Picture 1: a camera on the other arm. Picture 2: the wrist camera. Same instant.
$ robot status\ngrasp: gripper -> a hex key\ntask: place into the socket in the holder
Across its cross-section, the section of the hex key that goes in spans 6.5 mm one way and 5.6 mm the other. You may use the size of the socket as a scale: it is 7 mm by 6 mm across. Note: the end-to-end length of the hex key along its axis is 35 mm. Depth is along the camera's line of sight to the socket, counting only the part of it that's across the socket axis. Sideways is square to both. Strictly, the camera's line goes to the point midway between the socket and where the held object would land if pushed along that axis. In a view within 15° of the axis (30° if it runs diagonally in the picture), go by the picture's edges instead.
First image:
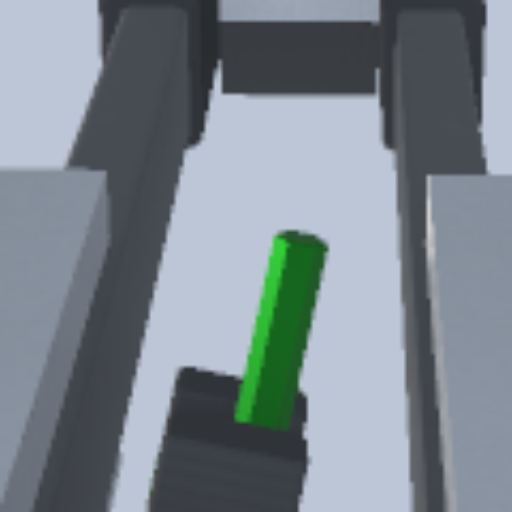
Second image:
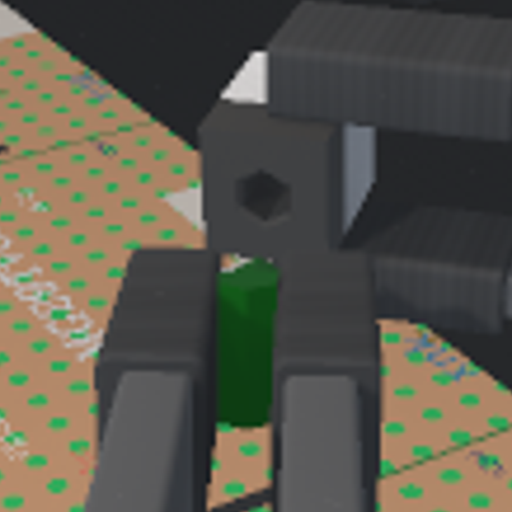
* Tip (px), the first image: (302, 237)
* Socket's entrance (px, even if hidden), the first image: (301, 67)
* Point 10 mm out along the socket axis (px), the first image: (301, 146)
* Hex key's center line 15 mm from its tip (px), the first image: (275, 359)
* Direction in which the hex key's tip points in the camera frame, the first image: [0.21, -0.97, -0.09]
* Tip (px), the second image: (257, 282)
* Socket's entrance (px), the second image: (263, 199)
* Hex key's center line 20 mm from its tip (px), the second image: (251, 343)
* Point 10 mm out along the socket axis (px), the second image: (240, 237)
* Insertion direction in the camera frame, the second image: [0.28, -0.56, 0.78]
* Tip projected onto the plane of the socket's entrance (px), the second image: (302, 205)
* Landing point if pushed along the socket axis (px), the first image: (302, 84)
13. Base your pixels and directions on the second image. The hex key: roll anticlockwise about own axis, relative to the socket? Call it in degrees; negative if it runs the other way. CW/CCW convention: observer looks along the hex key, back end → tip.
-1
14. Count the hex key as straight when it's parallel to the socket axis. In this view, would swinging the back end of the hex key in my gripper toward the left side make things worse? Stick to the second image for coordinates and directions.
No
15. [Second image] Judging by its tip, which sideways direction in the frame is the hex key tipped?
Left
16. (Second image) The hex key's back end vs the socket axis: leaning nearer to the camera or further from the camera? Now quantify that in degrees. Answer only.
18° nearer
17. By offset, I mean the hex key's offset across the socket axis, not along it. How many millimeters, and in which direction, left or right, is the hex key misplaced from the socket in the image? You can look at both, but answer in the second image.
4.5 mm, right
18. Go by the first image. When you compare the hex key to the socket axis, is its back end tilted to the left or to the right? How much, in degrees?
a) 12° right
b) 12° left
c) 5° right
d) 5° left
b
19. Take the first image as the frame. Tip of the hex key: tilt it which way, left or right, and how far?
12° to the left
